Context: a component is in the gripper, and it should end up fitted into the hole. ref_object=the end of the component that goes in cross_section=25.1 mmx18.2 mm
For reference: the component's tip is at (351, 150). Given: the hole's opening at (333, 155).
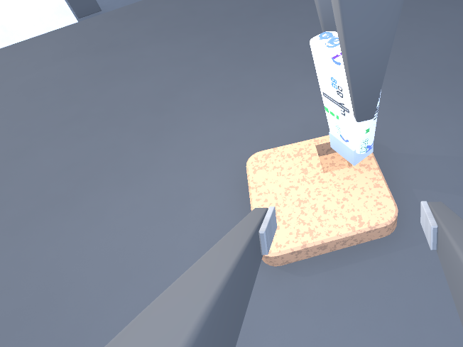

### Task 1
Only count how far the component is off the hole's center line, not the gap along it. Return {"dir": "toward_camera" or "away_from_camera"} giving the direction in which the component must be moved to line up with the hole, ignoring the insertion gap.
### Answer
{"dir": "toward_camera"}

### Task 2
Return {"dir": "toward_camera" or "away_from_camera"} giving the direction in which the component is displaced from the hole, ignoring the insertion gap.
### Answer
{"dir": "away_from_camera"}

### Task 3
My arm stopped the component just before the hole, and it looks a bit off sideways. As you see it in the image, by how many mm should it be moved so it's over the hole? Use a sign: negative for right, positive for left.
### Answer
+13 mm

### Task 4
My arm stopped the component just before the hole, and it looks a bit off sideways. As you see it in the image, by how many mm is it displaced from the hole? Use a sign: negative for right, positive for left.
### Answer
-13 mm

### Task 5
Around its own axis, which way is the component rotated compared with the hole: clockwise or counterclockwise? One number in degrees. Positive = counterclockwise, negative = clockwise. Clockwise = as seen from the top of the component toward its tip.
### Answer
+27

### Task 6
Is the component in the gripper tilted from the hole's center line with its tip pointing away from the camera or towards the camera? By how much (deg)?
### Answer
0°

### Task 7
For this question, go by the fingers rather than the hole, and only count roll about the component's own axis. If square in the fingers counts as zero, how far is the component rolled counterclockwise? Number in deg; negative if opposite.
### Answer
+27
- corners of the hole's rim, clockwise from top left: (315, 145), (342, 138), (352, 166), (323, 173)
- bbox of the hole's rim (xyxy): [315, 138, 352, 173]
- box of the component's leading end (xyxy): [331, 135, 372, 166]
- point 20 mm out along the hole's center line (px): (331, 135)
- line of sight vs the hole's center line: 41°
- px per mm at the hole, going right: 1.4
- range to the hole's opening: 26.3 cm
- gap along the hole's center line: 0 mm
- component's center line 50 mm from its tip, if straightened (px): (348, 96)
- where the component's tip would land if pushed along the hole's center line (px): (351, 150)
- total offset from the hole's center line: 14 mm
